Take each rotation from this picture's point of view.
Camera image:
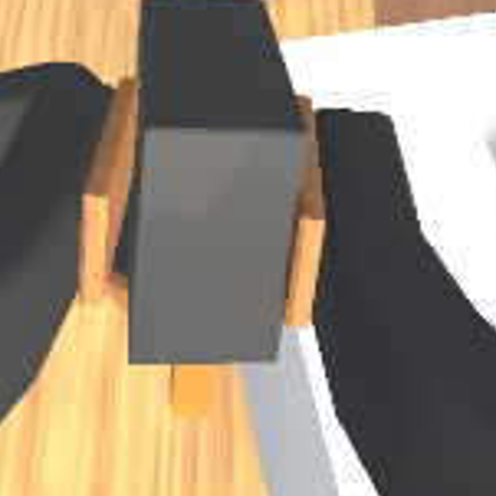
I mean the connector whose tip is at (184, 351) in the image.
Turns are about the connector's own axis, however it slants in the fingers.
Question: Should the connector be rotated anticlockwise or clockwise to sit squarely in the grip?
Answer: Clockwise
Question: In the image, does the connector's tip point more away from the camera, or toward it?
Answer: Away
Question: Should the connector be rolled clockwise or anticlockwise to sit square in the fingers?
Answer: Clockwise
